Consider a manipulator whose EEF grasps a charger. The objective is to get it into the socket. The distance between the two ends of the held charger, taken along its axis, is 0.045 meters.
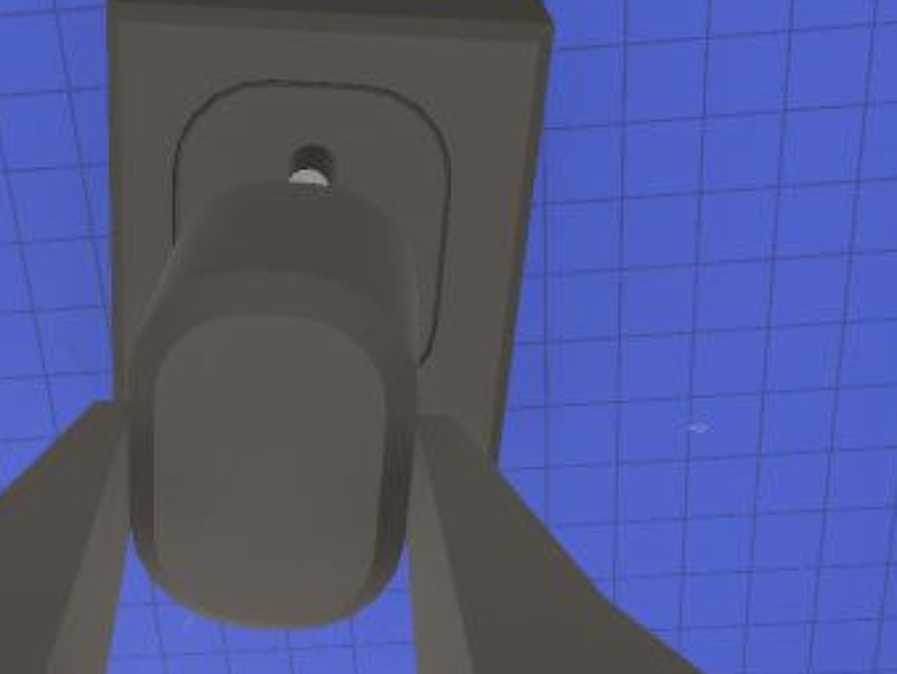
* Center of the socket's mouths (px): [308, 250]

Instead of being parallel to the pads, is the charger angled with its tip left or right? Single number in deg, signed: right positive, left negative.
4

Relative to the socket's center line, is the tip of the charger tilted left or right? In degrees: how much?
2 deg right

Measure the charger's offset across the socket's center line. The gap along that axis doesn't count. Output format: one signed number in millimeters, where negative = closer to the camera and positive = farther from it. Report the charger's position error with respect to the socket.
0.9
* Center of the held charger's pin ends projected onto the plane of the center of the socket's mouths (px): [304, 257]

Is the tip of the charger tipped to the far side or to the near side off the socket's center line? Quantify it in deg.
0 deg
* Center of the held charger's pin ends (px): [303, 270]
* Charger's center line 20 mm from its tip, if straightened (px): [298, 347]
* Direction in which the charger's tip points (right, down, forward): [0.08, -0.46, 0.88]
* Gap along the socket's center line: 3.7 mm
